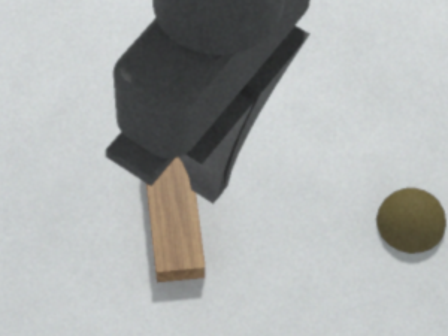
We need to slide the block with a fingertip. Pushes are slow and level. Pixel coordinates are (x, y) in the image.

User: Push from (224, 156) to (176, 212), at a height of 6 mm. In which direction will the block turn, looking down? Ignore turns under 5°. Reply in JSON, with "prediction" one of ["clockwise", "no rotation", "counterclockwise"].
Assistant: {"prediction": "counterclockwise"}
